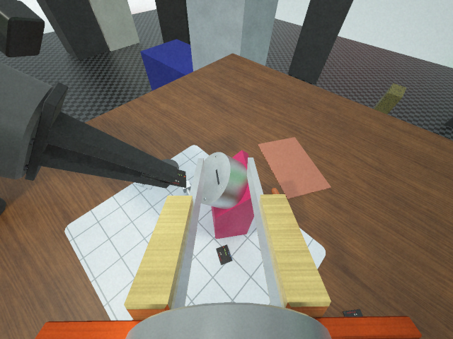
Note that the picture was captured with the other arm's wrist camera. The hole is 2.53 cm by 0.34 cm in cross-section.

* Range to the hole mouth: 25.9 cm
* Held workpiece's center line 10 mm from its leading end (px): (178, 177)
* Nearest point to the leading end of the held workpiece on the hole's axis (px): (191, 166)
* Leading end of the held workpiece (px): (185, 179)
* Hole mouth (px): (217, 176)

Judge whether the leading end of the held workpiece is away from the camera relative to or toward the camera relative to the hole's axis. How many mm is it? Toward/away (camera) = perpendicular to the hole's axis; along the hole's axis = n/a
Hard to tell from this view: somewhere between 5.0 mm toward and 6.0 mm away. I'd look again from closer, or from another side.
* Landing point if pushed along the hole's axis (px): (212, 188)
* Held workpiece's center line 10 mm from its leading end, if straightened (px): (178, 177)
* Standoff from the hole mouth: 44.3 mm
